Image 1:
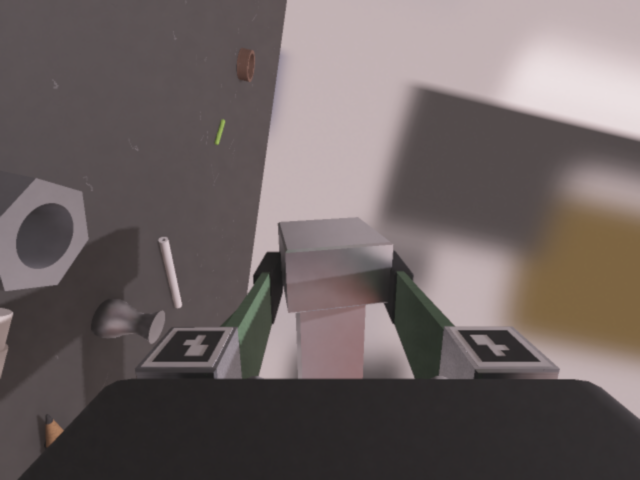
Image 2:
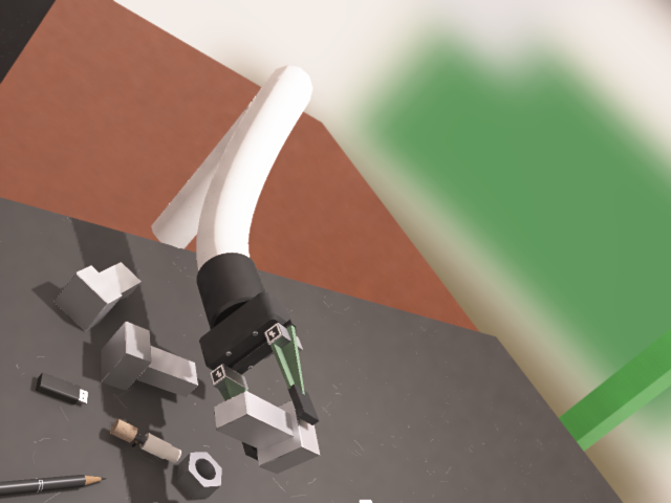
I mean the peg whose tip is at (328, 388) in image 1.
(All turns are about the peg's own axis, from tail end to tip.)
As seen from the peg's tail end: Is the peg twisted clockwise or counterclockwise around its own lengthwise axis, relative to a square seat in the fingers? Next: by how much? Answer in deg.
Counterclockwise, 12°
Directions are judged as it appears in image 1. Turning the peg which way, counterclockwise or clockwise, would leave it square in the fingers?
Clockwise
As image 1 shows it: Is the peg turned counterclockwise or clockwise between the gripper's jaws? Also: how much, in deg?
Counterclockwise, 12°
